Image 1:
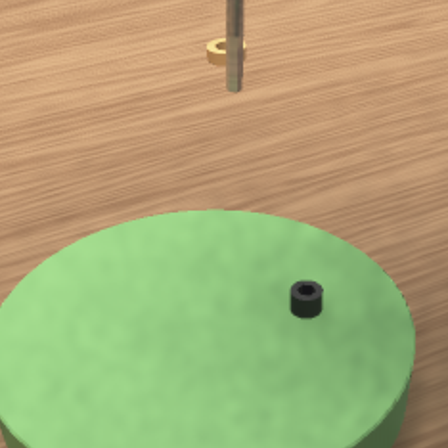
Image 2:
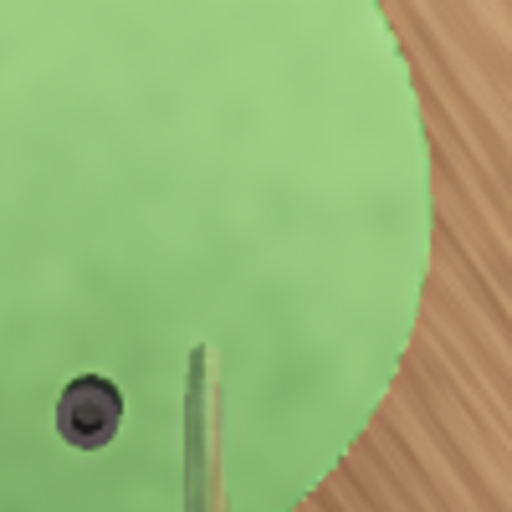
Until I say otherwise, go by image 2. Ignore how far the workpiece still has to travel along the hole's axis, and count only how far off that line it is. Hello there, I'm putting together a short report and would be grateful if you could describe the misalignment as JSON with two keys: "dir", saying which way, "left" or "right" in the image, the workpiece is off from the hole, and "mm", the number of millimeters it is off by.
{"dir": "right", "mm": 10}
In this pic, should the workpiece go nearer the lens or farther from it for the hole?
Farther
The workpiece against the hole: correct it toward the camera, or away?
away
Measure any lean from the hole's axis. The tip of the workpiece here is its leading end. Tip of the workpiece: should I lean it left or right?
Right.
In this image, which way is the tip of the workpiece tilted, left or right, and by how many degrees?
Left, 3 degrees
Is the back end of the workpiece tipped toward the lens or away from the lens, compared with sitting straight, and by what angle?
Away from the lens, 2°
